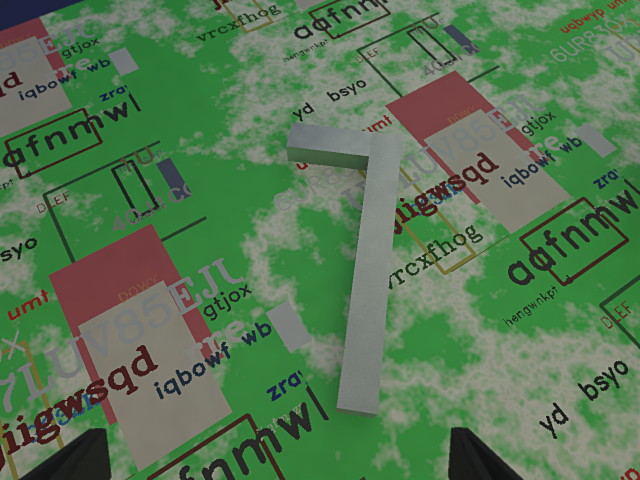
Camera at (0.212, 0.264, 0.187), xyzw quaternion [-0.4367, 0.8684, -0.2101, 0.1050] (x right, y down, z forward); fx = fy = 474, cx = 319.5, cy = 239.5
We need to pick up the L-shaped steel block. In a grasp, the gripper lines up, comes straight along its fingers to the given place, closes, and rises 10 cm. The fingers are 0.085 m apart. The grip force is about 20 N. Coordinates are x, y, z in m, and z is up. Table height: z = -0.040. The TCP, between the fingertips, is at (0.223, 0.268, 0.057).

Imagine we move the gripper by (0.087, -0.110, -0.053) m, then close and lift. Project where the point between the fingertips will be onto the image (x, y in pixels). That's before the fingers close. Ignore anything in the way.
(373, 149)

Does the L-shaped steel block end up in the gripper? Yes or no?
No

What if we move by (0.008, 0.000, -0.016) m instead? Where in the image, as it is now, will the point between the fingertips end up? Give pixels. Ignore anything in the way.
(267, 430)

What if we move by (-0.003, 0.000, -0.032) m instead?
(293, 467)
